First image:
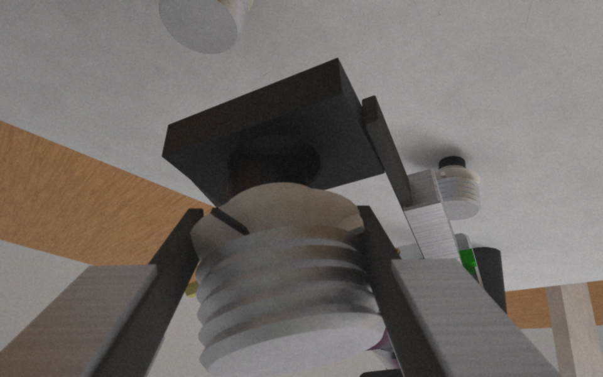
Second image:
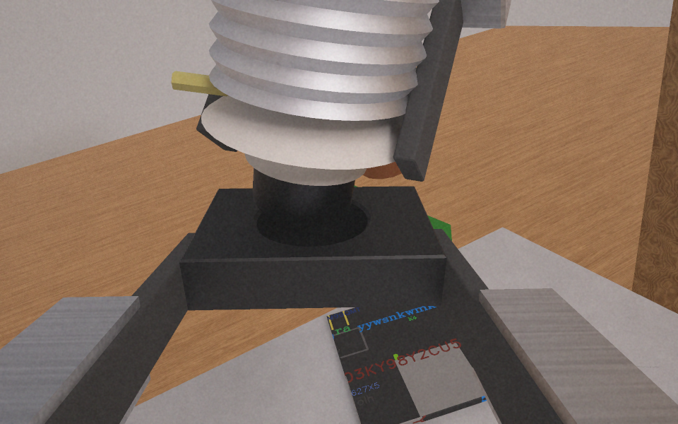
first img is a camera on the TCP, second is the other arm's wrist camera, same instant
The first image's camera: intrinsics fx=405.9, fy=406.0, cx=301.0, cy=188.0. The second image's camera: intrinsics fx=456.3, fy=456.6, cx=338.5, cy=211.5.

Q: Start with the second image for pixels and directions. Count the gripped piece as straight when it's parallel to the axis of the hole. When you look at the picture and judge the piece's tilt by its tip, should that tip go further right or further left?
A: The tip should go further right.
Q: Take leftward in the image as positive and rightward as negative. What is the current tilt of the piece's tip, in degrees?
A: 7.8°
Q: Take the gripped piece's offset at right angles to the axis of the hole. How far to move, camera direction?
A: 1.2 mm toward the camera.
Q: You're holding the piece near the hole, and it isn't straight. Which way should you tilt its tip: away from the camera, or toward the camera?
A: toward
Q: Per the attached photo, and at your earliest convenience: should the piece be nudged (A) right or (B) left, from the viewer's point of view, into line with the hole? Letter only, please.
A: A
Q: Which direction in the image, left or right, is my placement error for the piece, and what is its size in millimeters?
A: Left, 3.0 mm
